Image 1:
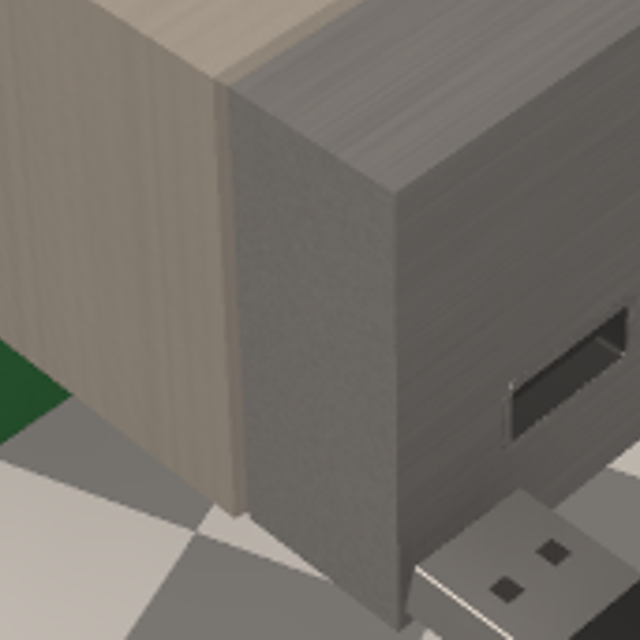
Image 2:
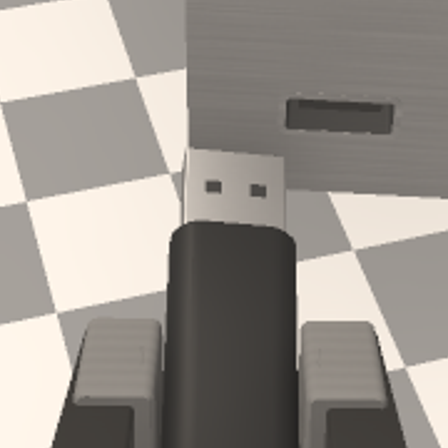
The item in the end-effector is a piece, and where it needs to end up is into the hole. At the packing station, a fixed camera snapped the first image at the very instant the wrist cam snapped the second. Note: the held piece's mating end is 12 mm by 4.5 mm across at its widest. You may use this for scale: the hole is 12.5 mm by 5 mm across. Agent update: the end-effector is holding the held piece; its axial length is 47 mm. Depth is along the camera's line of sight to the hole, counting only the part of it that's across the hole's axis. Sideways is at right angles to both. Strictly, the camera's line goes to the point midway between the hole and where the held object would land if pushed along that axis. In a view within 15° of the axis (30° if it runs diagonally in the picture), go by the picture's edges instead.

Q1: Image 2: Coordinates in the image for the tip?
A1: (233, 162)

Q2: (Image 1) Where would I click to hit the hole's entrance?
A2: (569, 372)

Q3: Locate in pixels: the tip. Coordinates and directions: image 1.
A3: (461, 547)

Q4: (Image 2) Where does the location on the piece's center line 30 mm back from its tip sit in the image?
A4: (230, 377)

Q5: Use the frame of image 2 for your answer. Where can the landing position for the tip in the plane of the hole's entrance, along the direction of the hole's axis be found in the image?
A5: (233, 157)

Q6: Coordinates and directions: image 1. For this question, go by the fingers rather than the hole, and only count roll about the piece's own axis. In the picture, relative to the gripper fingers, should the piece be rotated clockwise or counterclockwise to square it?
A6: It should be rotated counterclockwise.

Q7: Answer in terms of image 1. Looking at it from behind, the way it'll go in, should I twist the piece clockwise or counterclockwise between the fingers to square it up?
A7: counterclockwise

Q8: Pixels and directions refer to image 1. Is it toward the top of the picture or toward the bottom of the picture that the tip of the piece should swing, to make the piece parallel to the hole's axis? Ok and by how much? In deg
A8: Down, 0.4 degrees

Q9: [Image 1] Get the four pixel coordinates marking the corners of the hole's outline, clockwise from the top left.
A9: (511, 392), (627, 303), (625, 354), (510, 443)

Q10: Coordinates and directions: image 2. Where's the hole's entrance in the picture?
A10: (339, 116)

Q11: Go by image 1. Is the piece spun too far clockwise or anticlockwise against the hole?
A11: clockwise

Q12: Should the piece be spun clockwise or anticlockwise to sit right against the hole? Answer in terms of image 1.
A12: anticlockwise

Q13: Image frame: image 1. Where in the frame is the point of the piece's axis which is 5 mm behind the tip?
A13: (517, 588)

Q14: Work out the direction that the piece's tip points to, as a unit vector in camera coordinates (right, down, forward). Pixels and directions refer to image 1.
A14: [-0.71, -0.42, 0.56]

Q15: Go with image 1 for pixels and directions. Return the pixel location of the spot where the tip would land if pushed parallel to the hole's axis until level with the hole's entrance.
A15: (452, 540)

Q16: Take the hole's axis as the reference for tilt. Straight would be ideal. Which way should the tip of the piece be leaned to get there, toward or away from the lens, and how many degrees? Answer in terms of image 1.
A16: Away from the lens, 6.0°

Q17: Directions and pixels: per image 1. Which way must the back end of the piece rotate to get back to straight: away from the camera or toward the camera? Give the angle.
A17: Toward the camera, 6.0°

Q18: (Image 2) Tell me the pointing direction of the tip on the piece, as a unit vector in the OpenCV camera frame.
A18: [0.00, -0.84, 0.54]

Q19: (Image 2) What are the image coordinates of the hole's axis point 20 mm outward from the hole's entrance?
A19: (335, 246)

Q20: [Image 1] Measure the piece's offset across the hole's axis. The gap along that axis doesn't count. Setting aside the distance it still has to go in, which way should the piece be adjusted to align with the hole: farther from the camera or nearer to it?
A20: Farther

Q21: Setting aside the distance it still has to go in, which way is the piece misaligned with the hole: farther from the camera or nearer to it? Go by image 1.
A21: Nearer

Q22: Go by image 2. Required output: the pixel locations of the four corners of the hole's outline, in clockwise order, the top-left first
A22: (286, 97), (395, 103), (391, 134), (285, 128)
